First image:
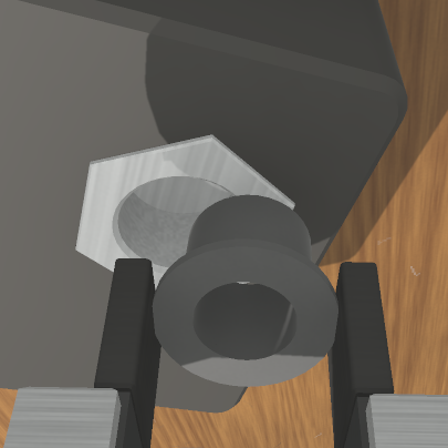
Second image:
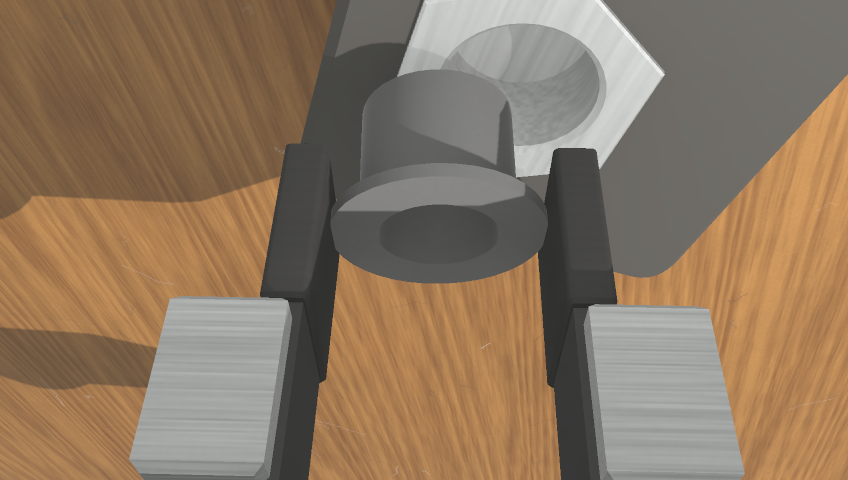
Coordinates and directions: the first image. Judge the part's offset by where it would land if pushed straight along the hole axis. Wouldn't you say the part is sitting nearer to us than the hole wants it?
Yes
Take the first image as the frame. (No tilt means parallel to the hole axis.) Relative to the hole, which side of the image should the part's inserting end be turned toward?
Left
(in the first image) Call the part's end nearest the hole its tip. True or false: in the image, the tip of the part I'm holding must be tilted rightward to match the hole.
False
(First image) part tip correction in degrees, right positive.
-5
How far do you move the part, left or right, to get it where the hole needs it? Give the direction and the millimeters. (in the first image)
13 mm left
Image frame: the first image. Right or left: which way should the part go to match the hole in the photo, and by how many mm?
Left, 13 mm
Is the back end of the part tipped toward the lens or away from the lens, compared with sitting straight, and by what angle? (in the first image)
Toward the lens, 10°
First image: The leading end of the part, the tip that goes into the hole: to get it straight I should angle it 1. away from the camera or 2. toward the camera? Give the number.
2
